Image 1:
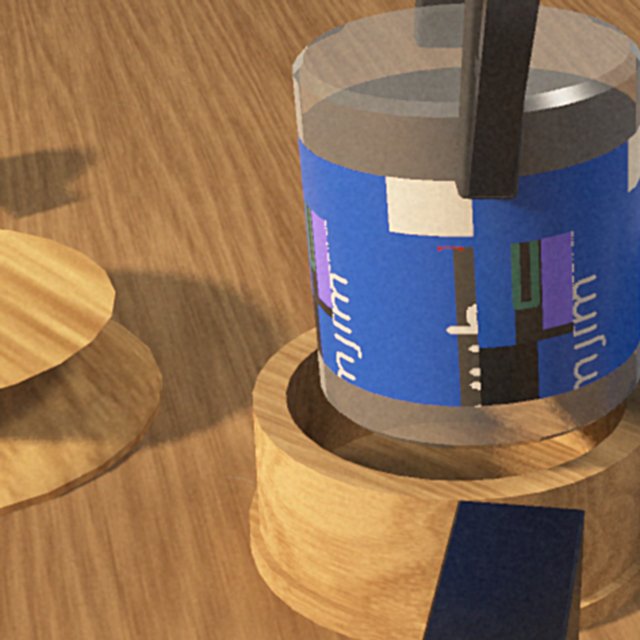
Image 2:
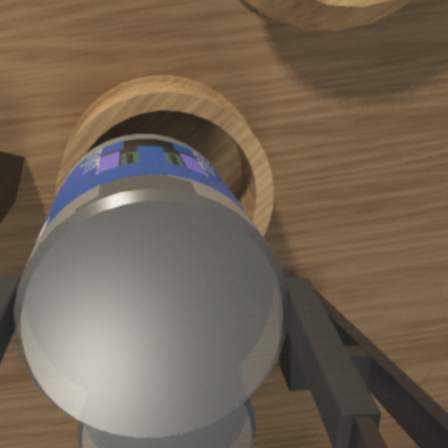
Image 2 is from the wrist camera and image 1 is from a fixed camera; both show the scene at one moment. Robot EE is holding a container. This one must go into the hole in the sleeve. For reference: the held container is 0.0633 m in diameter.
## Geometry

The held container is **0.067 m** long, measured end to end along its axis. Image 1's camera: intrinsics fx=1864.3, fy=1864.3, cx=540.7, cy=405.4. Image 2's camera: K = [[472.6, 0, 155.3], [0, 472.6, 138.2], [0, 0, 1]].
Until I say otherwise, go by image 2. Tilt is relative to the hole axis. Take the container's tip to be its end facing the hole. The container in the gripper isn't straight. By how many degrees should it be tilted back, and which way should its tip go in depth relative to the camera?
2.7°, tip toward the camera

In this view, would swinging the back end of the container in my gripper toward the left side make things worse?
No

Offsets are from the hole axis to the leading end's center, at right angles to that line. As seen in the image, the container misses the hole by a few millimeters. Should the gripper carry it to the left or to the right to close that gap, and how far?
To the right, 8.7 mm

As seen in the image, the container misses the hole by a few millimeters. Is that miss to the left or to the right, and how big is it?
To the left, 8.7 mm

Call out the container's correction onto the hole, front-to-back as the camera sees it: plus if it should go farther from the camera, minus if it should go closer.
-3.2 mm

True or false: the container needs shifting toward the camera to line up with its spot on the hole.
True
